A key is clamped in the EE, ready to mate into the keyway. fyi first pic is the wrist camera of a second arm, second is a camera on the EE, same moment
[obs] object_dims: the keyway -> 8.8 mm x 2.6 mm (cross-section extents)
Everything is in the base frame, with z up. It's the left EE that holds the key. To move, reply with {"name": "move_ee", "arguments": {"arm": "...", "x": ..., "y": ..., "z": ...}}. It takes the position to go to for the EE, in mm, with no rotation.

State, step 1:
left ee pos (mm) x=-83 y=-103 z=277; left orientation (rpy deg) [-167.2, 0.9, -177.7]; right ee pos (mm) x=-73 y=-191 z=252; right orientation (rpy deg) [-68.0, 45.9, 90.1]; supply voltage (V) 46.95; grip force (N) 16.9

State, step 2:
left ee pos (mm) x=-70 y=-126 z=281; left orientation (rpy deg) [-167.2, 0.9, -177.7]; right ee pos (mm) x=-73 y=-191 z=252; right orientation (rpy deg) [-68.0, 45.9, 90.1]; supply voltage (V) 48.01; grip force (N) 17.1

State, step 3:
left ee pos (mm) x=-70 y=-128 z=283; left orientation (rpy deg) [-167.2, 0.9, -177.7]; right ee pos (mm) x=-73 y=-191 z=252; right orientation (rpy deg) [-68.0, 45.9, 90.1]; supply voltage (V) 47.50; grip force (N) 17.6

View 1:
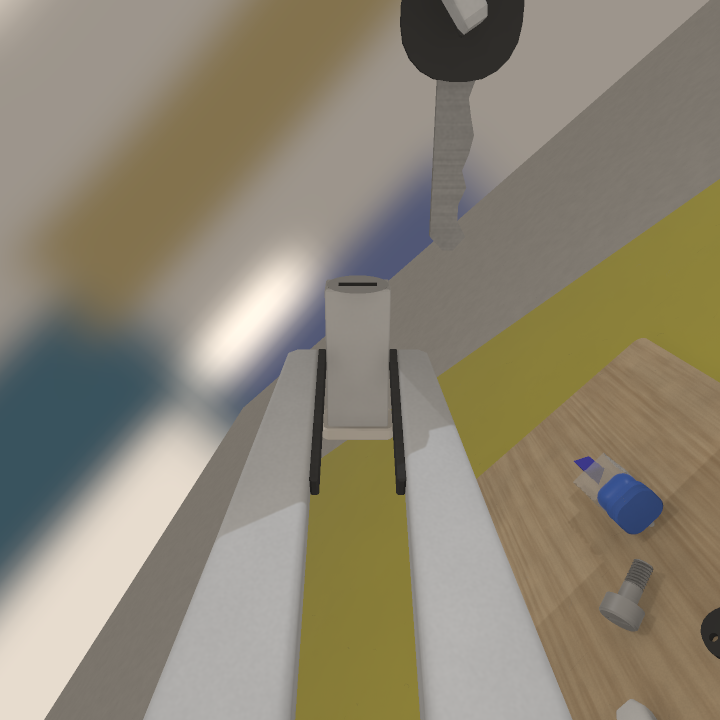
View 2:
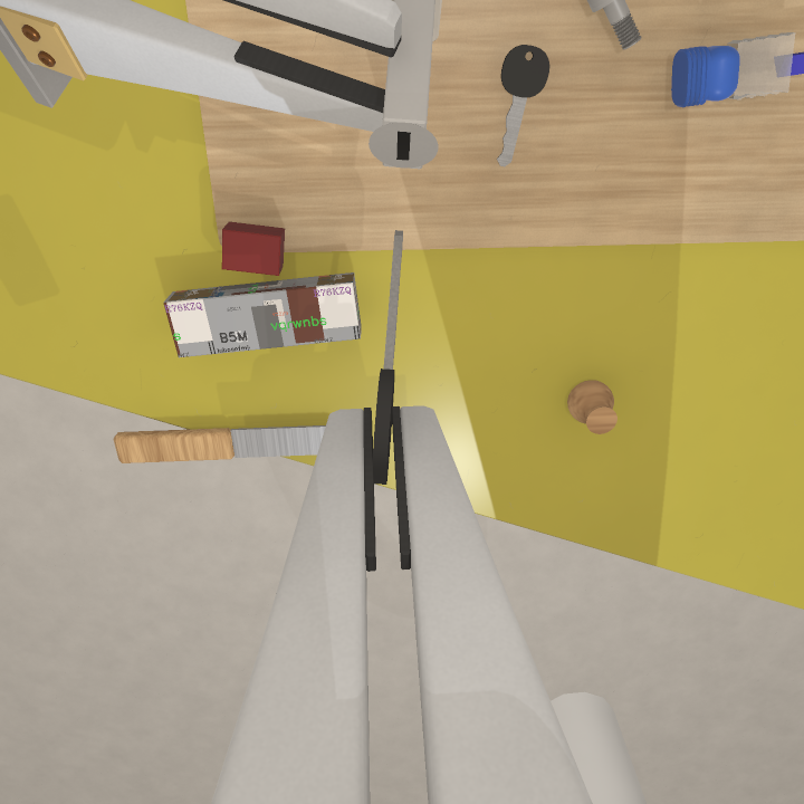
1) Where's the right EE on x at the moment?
-73 mm
